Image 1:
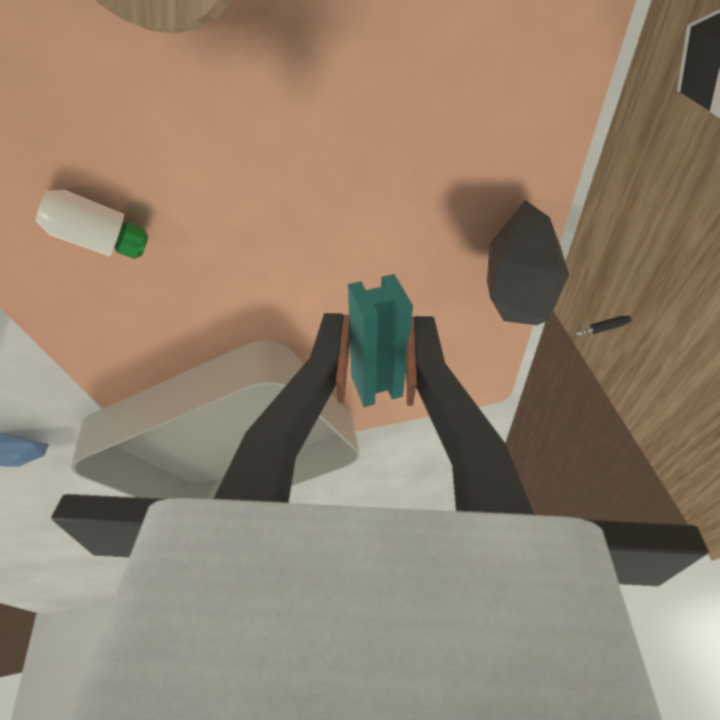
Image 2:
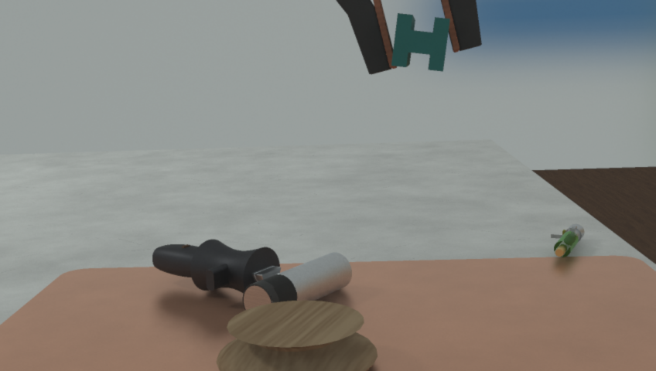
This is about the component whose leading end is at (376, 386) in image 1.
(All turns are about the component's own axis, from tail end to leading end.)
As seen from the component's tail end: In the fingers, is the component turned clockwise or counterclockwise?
Counterclockwise
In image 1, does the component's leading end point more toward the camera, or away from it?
Away
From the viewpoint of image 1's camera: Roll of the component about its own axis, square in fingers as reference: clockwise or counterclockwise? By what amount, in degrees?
Counterclockwise, 21 degrees
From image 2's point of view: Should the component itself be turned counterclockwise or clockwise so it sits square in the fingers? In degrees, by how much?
Counterclockwise, 21 degrees
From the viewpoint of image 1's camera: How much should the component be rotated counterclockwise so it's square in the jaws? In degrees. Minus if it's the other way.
-21
